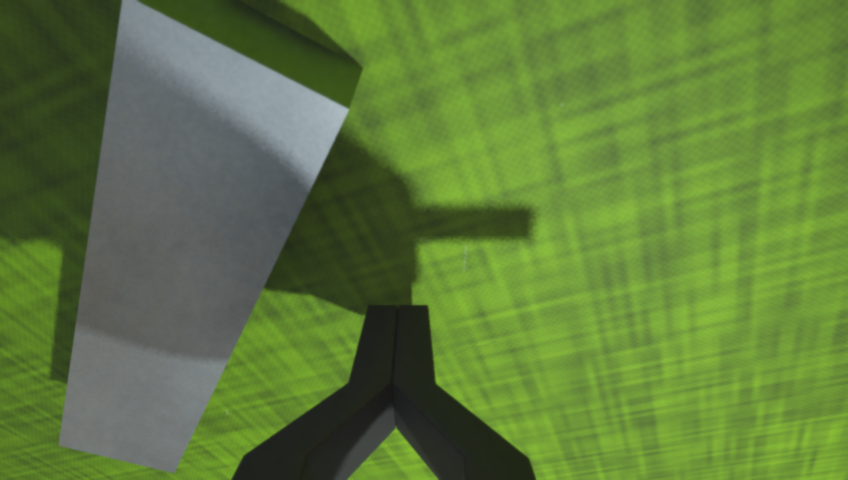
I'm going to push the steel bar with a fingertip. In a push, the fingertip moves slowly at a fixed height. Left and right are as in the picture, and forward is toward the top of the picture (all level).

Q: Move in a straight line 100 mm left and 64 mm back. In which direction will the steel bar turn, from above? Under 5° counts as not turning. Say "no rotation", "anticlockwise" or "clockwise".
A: clockwise
